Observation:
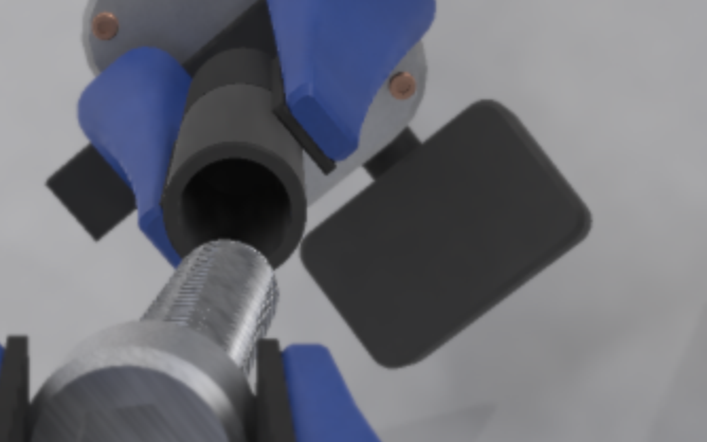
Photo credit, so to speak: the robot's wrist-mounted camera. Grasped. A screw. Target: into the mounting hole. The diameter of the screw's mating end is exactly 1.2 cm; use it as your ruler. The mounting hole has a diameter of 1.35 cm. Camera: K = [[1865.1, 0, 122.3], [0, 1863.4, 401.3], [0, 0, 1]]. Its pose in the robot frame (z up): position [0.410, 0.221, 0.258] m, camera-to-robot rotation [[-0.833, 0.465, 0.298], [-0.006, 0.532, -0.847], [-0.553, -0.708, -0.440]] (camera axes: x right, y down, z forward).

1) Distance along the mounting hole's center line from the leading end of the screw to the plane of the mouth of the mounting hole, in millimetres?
Can't tell exactly from nearly end-on: about 15 to 39 mm. A side view would settle it.
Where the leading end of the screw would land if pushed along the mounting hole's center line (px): (229, 247)
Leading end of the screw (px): (226, 290)
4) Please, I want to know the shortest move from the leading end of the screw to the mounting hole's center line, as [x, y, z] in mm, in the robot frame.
[-2.7, -0.9, 3.2]
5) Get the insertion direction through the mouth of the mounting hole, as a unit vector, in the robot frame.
[0.06, -0.98, -0.21]
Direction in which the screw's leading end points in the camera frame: [0.17, -0.27, 0.95]
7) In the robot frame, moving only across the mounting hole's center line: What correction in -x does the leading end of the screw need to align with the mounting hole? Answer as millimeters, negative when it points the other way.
3
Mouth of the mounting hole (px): (234, 213)
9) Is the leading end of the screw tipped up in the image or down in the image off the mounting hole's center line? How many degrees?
4° down
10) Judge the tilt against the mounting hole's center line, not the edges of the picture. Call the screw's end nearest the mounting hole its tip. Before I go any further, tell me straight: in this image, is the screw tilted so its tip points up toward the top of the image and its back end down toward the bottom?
No
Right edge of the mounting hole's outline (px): (291, 214)
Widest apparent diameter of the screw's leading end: 104 px
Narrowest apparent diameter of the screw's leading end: 100 px
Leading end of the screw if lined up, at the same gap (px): (231, 253)
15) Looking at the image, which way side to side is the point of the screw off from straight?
Right
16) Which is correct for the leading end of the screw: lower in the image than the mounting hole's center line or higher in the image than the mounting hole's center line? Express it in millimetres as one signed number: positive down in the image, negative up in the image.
4
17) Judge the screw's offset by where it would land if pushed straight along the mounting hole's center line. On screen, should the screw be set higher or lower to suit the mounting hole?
higher
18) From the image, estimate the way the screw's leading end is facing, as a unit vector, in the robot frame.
[0.01, -0.95, -0.32]
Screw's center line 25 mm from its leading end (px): (195, 345)
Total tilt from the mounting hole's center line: 7°
